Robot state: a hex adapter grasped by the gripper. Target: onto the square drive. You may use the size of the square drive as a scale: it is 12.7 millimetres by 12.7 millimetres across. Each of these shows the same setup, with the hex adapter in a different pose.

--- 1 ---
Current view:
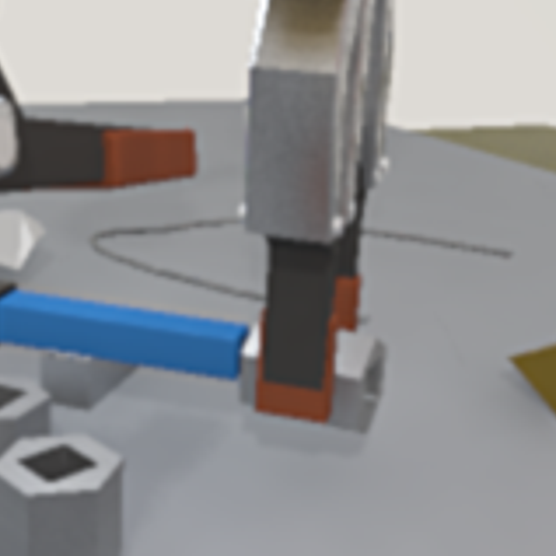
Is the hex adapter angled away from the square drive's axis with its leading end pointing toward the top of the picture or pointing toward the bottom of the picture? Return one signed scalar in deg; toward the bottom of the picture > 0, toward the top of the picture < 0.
-3.3
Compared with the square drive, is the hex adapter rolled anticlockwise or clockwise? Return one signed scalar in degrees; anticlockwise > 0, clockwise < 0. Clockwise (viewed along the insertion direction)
1.1
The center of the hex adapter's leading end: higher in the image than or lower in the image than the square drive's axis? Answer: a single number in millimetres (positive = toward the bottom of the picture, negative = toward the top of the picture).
1.7
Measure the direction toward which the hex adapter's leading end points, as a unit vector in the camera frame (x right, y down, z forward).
[-0.92, -0.16, 0.37]

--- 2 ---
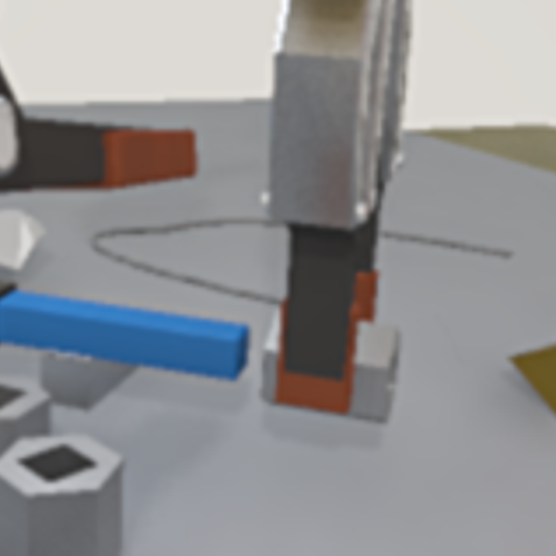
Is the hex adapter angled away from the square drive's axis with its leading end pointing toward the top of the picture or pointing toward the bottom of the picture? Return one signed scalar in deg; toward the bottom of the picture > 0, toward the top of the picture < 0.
0.0
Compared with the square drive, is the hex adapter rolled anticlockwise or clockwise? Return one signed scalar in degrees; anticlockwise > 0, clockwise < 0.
0.0
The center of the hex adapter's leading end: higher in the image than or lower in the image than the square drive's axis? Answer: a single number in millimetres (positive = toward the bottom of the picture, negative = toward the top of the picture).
0.0
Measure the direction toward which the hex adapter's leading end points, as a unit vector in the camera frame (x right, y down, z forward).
[-0.96, -0.12, 0.25]

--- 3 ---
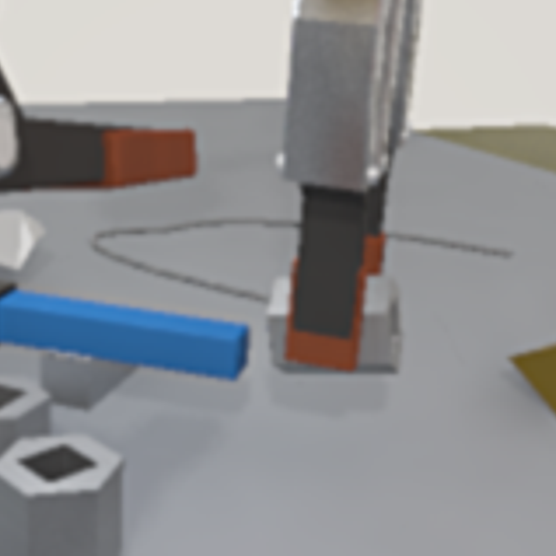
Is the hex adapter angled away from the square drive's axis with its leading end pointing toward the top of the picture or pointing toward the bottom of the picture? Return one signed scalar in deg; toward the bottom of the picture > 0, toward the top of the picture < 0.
9.1
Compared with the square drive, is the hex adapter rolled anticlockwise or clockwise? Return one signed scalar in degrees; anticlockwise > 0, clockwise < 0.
-2.3
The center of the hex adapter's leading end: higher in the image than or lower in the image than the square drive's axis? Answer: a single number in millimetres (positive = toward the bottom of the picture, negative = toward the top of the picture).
-8.7
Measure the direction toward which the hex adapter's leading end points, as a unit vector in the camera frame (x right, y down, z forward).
[-0.96, 0.04, 0.29]

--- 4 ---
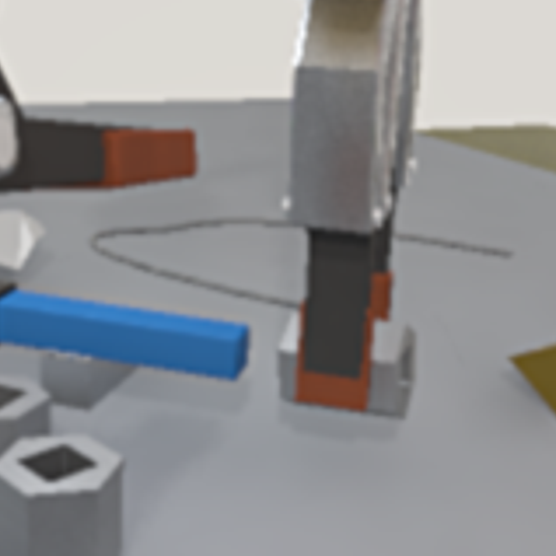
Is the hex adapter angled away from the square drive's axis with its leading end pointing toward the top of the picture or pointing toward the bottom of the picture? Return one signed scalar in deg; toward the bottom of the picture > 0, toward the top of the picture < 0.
2.1
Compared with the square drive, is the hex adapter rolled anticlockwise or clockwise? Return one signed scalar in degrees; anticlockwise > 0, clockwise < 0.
-0.3
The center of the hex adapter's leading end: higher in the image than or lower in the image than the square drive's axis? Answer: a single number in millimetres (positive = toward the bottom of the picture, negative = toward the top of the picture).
-0.5
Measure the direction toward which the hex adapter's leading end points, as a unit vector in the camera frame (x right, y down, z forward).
[-0.93, -0.07, 0.37]

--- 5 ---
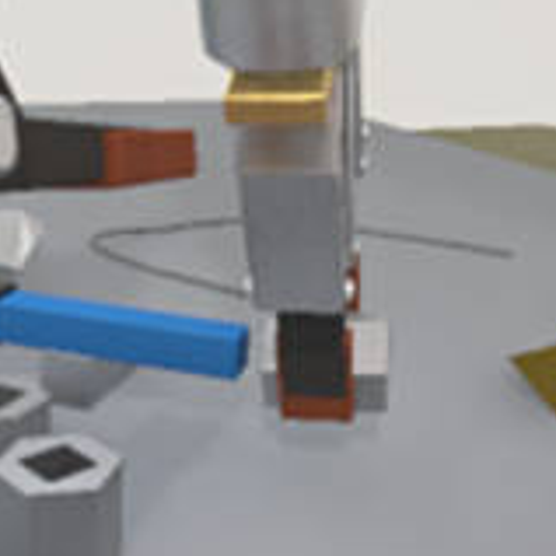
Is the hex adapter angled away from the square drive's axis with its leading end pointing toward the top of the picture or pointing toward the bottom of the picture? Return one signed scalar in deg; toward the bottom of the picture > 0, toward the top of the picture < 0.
6.7
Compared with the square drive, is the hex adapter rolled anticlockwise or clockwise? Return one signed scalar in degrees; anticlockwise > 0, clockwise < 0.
21.5
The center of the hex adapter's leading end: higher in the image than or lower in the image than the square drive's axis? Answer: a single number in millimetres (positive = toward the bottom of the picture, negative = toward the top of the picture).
0.3
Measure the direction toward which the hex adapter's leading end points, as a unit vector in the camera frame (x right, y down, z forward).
[-0.99, -0.02, 0.16]

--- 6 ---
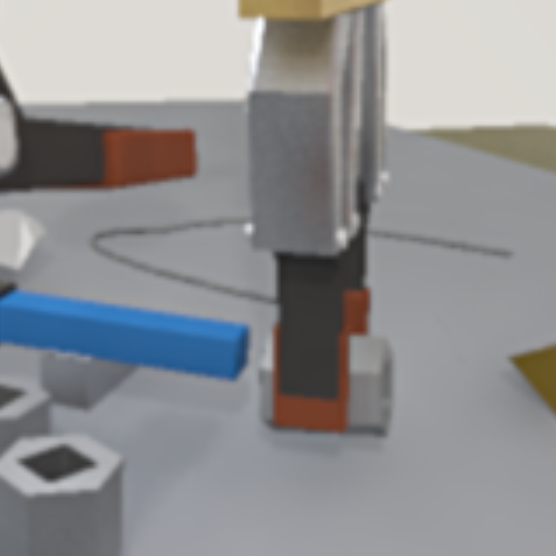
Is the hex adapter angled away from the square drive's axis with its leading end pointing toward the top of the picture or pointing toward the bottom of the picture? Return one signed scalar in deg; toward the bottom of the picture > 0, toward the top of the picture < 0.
6.9
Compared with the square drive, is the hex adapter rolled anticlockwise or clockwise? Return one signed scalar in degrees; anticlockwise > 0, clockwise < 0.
-6.9
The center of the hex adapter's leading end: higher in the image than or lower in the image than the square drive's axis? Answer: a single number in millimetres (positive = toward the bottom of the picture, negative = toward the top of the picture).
7.0
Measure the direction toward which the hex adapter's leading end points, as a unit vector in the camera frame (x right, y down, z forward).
[-0.96, 0.00, 0.28]

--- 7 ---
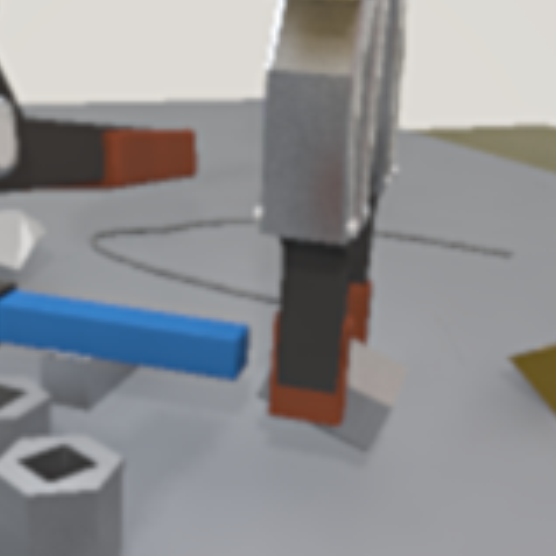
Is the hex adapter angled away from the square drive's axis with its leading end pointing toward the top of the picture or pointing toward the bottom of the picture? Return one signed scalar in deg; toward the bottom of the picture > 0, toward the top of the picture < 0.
-18.1
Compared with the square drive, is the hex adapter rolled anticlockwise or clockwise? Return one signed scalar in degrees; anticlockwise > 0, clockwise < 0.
0.0
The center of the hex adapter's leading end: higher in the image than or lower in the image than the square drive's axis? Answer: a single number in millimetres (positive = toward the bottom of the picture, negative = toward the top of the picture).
-0.9
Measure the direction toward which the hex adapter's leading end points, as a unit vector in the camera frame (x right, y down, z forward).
[-0.89, -0.44, 0.09]

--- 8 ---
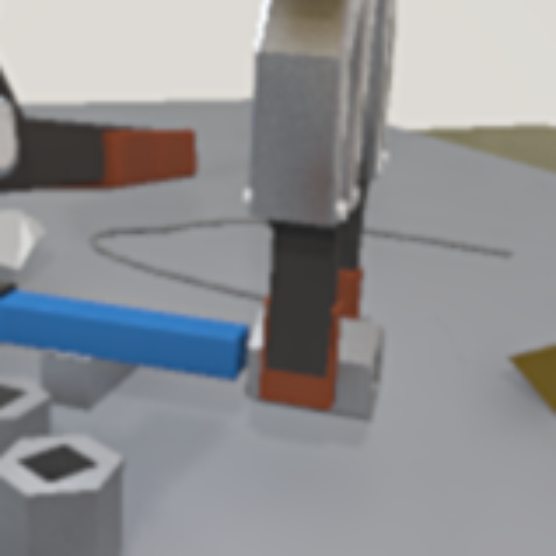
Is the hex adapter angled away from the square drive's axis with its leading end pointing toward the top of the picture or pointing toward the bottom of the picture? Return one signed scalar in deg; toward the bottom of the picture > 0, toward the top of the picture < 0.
0.0
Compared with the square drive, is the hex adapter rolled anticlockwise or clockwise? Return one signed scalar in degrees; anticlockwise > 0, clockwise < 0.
0.0
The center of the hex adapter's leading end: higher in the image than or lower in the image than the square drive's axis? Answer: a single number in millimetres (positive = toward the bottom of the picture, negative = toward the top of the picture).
0.0
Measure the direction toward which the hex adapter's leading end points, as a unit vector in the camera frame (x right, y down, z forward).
[-0.96, -0.12, 0.25]
